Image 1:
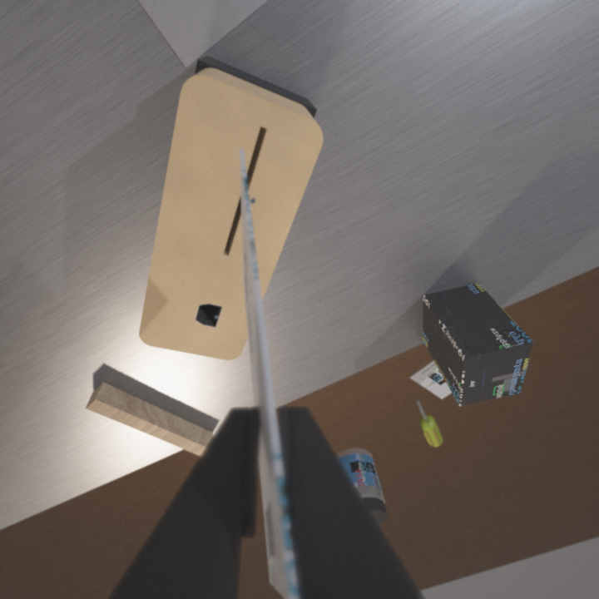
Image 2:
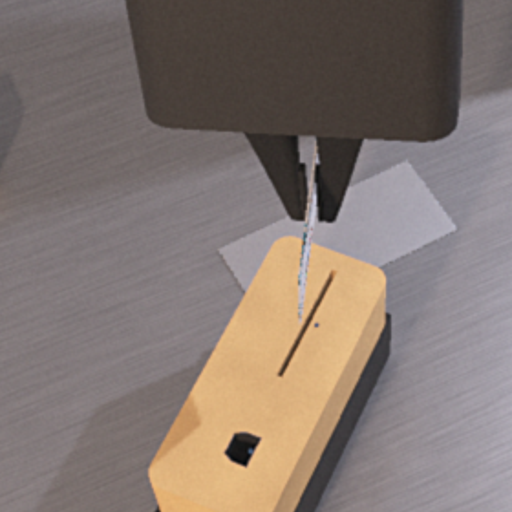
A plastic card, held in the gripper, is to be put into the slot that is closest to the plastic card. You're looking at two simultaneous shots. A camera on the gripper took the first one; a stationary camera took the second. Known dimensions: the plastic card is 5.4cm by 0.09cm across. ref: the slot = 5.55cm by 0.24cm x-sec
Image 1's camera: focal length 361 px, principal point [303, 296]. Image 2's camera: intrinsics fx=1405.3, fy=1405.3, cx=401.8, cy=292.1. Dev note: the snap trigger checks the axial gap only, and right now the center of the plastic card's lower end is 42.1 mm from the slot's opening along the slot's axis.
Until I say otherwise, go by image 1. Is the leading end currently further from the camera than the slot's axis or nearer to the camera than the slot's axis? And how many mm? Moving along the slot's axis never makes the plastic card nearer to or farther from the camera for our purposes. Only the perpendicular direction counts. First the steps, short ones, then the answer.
Image 1: leading end at [243, 230], slot at [242, 197]
Image 2: leading end at [308, 257], slot at [307, 321]
Let g be the gap along the axis, d the offset away from image 1's camera, and s the offset to the right in image 1
s ≈ 0.8 mm
In image 1 it looks 9.4 mm out along the axis: 0.35 g + 0.94 d - 0.01 s = 9.4
In image 2 it looks 25.3 mm out along the axis: 0.5 g - 0.84 d - 0.23 s = 25.3
Solving: g = 41.7 mm, d = -5.5 mm
Answer: nearer, 5.5 mm

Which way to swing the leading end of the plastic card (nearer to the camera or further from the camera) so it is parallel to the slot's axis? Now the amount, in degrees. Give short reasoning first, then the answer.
If it were straight, the plastic card would be seen about 25° from end-on
It's seen about 44° from end-on
Its back end leans 44 - 25 = 19° further from the camera, so its leading end points nearer to the camera
Answer: further, 19 degrees

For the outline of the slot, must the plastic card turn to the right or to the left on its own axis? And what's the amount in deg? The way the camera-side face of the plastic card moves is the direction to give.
right, 17 degrees
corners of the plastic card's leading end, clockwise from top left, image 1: [239, 153], [243, 153], [245, 282], [243, 282]
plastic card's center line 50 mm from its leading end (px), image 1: [259, 386]
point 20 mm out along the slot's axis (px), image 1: [241, 217]
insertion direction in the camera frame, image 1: [-0.11, -0.58, 0.81]
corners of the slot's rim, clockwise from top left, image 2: [331, 269], [337, 271], [281, 376], [276, 374]
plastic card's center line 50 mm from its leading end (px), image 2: [308, 225]
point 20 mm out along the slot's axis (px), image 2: [305, 297]
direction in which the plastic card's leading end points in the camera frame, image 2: [-0.07, 0.21, 0.98]
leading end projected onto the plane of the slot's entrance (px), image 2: [311, 311]
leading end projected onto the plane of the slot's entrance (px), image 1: [245, 184]

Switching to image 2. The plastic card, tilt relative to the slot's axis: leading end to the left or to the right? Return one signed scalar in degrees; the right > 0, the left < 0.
-1
